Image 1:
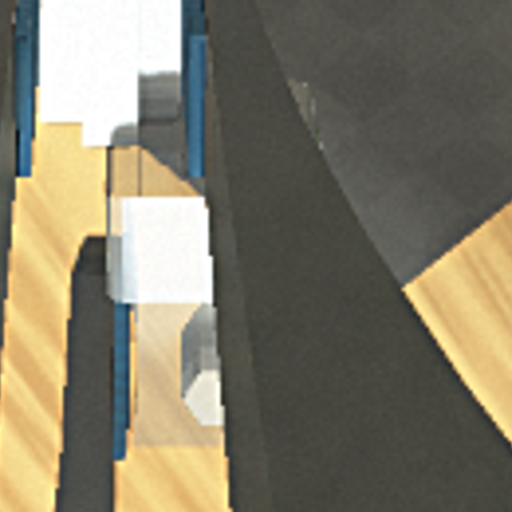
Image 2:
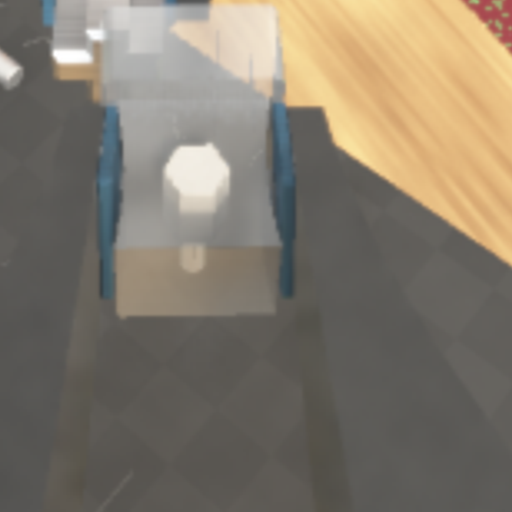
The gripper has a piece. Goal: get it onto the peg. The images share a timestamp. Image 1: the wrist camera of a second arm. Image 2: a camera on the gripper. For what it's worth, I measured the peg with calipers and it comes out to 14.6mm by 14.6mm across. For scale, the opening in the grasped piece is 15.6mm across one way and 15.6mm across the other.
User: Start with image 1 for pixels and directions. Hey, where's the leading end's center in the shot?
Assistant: [212, 134]
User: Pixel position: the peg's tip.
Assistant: [110, 114]
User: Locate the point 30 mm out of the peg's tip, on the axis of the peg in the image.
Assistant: [110, 358]
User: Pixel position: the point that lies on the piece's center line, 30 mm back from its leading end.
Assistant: [215, 380]
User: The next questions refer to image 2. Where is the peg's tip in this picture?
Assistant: [107, 71]
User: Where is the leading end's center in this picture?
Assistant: [189, 60]
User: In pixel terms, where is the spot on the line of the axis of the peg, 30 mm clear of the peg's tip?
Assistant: [96, 275]
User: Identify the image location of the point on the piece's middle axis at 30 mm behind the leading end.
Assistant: [196, 265]
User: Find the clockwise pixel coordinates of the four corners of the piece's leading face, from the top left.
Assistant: [102, 4], [279, 2], [270, 111], [106, 113]
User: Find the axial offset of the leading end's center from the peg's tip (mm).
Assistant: 0.4 mm
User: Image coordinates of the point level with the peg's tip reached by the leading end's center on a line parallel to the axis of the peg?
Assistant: [189, 57]
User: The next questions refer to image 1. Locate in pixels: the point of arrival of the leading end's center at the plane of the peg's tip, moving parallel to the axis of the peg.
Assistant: [212, 130]
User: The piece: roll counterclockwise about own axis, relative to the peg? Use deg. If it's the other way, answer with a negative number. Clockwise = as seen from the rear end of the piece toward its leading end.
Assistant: 1
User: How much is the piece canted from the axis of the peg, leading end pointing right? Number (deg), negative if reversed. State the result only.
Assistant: -1
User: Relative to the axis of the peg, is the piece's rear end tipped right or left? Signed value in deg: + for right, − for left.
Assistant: 1
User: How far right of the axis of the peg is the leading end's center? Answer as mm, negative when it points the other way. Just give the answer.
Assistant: 10.8
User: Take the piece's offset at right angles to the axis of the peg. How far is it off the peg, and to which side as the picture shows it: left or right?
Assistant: 10.8 mm to the right
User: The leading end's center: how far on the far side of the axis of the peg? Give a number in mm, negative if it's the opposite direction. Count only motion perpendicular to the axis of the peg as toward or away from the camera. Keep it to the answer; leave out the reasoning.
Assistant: -2.8
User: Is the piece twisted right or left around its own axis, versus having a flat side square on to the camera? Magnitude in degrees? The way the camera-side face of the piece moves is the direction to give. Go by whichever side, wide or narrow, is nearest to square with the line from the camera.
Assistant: right, 2°
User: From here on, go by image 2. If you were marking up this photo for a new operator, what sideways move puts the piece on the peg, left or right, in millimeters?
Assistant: Left, 10.7 mm
